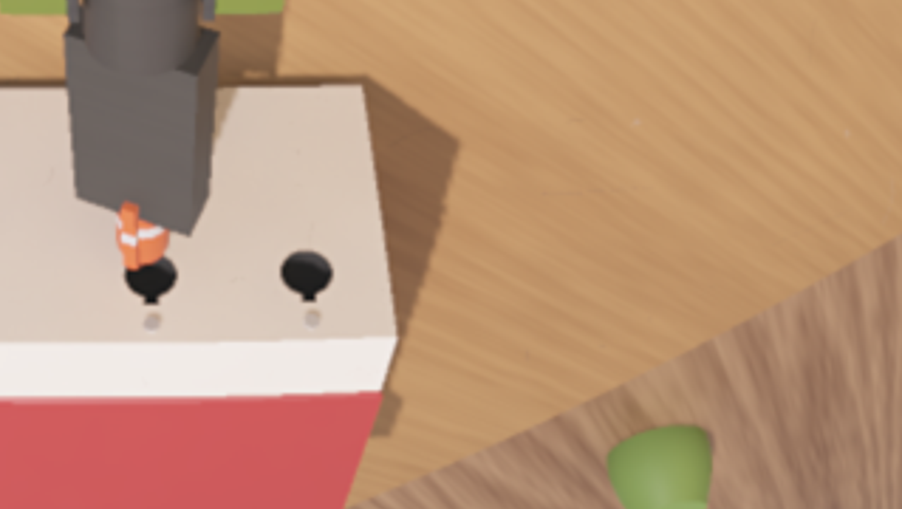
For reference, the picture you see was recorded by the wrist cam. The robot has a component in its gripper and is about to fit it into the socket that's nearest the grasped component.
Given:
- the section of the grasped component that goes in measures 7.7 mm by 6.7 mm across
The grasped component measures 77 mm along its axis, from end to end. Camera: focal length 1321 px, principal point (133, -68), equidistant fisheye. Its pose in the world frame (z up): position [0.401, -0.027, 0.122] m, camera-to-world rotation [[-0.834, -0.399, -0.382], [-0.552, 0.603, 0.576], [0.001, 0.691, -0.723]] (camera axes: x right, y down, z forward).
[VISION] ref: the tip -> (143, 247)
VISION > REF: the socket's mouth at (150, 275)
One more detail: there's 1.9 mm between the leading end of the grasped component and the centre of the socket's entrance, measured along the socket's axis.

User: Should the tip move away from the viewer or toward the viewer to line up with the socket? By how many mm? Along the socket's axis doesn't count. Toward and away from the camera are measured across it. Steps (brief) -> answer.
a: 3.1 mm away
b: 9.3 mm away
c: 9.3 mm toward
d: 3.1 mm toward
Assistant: Tip at (143, 247), socket at (150, 275)
Gap along the axis ≈ 1.9 mm
Pushed straight in, it lands at (143, 255)
Its miss has a component of 20.2 px away from the viewer
Scale that way ≈ 6.61 px/mm
Offset = 20.2 / 6.61 = 3.1 mm
So: d
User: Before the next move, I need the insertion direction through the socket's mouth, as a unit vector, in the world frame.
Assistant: [-0.56, 0.83, 0.00]
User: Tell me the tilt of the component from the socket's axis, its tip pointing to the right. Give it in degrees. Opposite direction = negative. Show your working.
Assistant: Tip at (143, 247)
30 mm back along its center line: (141, 100)
If it were straight, that would be at (142, 99)
The difference has a component of 0.2 px to the left
At about 9.16 px/mm, that's 0.2 / 9.16 = 0.0 mm
Its rear end leans asin(0.0 / 30) = 0° that way
So: 0
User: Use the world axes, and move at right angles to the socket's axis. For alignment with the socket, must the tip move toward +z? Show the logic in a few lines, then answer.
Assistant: Move to the right ≈ 1.0 mm, along [-0.83, -0.56, 0.01]
Move away from the viewer ≈ -3.1 mm, along [0.00, 0.00, -1.00]
z: 1.0 × 0.01 + -3.1 × -1.0 = 3.1 mm
So: Yes
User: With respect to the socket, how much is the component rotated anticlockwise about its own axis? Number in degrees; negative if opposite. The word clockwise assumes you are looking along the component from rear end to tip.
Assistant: -23
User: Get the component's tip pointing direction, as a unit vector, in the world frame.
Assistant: [-0.56, 0.83, 0.00]
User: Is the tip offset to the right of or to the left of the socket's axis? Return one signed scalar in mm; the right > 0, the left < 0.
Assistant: -1.0
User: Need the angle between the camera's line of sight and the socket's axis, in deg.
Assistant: 31 degrees
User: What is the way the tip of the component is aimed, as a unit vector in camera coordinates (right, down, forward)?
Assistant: [0.01, 0.72, 0.69]
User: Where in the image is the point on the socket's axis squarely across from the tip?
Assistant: (150, 267)
